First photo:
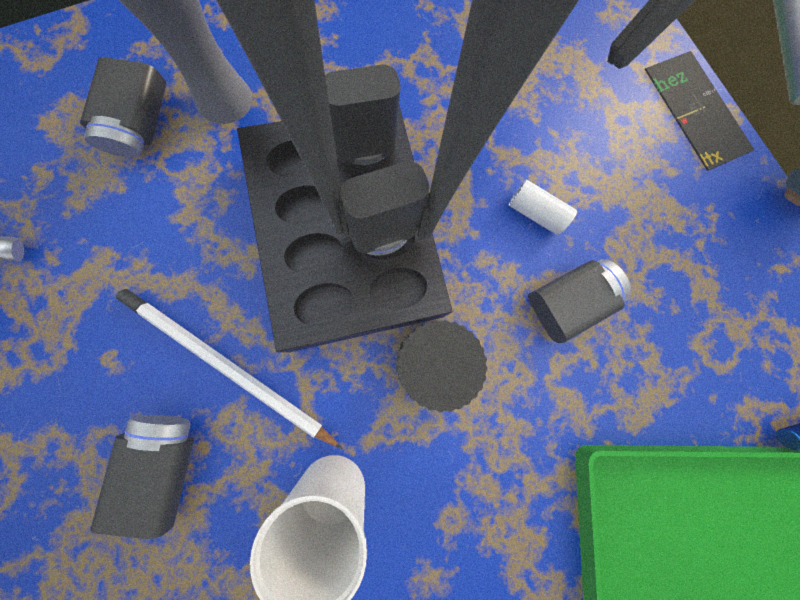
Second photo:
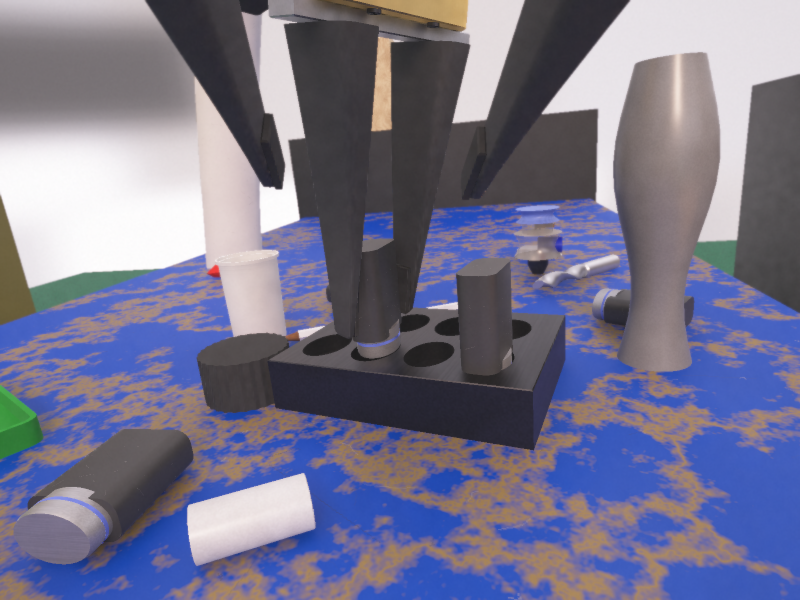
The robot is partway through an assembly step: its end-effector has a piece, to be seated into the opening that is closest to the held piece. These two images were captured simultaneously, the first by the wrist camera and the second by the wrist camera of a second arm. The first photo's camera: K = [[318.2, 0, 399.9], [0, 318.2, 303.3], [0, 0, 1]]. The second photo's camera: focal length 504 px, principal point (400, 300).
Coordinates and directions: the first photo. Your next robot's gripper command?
Roll the piece 8° clockwise, as seen from its rear end. Shift the piece 1.9 mm right. Then guide it straight in.
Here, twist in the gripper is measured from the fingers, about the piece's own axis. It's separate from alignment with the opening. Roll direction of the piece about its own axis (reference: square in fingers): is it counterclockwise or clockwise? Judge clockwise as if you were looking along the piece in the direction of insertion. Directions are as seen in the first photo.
counterclockwise
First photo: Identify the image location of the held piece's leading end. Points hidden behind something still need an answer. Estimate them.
(383, 237)
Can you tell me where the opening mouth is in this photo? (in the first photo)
(386, 239)
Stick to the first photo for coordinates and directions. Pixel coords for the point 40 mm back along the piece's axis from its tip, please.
(384, 200)
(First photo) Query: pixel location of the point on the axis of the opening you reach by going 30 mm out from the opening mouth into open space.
(388, 214)
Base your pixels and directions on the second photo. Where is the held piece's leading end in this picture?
(379, 347)
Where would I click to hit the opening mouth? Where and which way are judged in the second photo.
(376, 348)
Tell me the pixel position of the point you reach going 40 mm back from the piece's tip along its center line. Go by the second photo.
(371, 264)
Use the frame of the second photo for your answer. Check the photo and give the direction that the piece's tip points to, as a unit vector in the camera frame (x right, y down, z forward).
[0.09, 0.96, 0.27]
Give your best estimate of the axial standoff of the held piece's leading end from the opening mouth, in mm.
0.1 mm
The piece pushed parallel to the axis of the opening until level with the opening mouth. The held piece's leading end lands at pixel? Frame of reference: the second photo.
(379, 347)
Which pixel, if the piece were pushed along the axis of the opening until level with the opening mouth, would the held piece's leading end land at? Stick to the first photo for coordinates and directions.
(383, 237)
